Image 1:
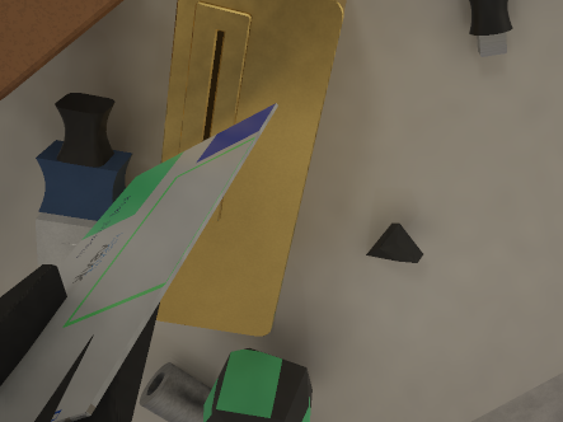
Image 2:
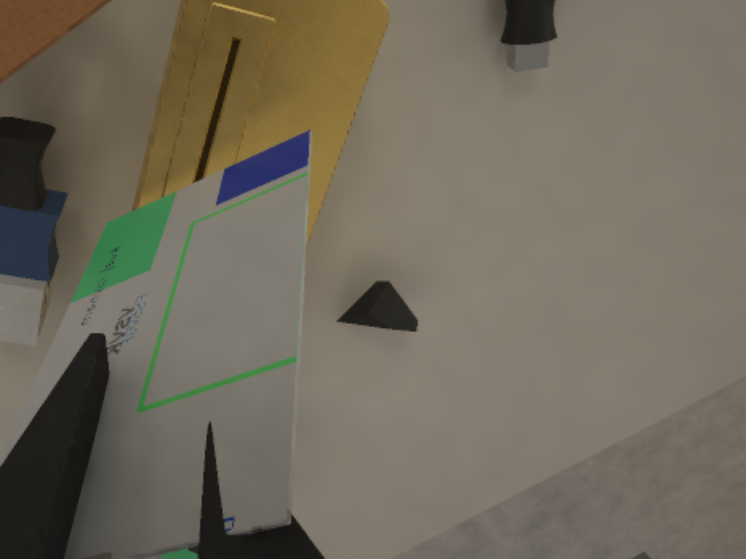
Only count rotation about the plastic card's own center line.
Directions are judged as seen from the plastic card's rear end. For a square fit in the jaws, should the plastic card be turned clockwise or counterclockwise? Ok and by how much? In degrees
Clockwise, 31°
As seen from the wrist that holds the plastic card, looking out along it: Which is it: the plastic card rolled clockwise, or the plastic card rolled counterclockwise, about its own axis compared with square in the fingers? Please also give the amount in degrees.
Counterclockwise, 31°
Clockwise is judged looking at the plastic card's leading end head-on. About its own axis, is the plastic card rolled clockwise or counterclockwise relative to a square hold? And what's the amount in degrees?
Clockwise, 31°
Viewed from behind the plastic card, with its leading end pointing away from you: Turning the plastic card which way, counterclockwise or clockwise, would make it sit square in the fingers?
Clockwise
